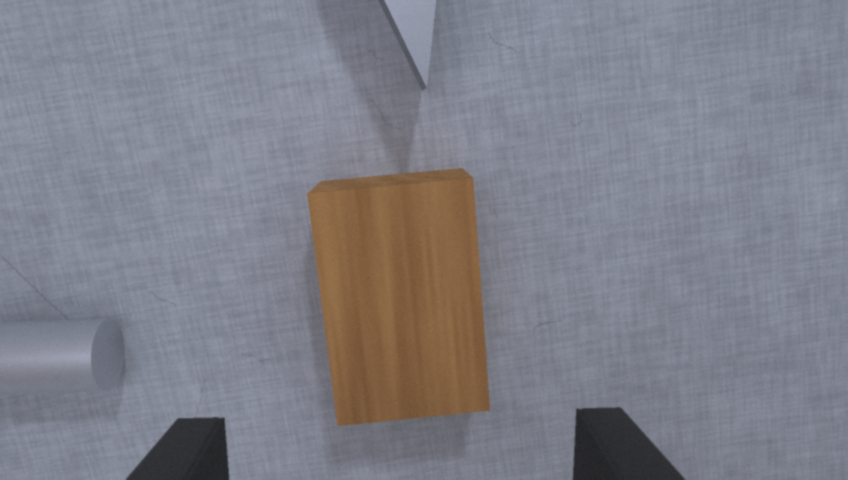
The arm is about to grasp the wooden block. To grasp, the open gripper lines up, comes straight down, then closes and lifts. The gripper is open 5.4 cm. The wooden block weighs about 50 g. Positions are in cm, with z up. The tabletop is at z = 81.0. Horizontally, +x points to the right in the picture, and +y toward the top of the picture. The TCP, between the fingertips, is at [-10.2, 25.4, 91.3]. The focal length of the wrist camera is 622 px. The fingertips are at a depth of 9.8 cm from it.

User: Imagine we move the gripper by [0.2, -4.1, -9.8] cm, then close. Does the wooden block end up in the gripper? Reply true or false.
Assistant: false

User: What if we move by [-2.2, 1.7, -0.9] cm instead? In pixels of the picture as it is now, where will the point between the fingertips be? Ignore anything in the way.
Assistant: [267, 347]

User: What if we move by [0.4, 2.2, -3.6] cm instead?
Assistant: [421, 271]

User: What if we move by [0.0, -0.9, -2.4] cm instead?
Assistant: [402, 441]

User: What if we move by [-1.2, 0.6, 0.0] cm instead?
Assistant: [325, 436]

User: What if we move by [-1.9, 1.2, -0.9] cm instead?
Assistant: [286, 372]
